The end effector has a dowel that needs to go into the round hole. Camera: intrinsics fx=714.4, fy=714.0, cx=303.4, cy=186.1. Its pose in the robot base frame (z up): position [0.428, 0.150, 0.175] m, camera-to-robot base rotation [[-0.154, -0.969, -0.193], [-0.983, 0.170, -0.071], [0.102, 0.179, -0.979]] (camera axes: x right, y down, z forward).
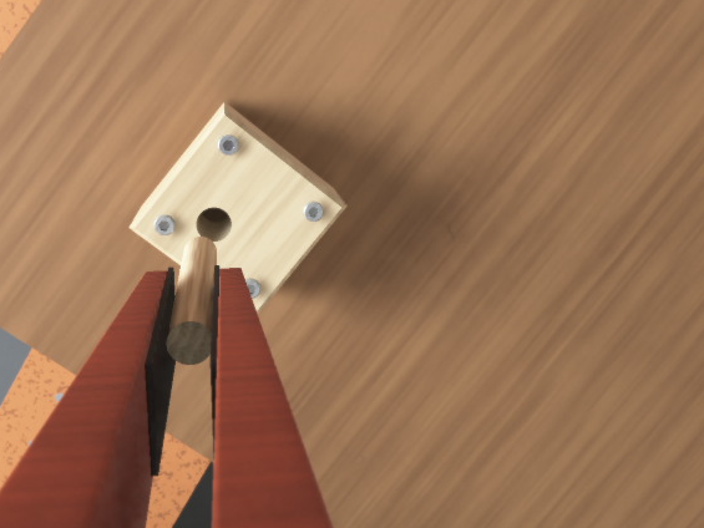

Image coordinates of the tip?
(200, 252)
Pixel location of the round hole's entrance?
(213, 224)
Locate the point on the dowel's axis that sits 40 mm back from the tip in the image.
(190, 341)
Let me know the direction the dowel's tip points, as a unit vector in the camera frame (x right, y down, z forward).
[-0.11, -0.20, 0.97]
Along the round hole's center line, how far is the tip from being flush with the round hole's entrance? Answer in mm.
Hard to tell when looking along the axis: roughly 19 to 36 mm. A side view would help.
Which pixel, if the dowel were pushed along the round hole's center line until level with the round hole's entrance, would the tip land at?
(204, 224)
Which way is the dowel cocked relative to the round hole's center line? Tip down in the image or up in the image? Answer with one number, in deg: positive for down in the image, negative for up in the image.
-1
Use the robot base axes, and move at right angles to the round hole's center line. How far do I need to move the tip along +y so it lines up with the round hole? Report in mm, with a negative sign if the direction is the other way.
-1.9
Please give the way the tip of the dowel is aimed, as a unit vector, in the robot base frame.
[0.02, 0.00, -1.00]
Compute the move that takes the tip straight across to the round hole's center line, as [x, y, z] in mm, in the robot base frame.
[-0.5, -1.9, 0.0]
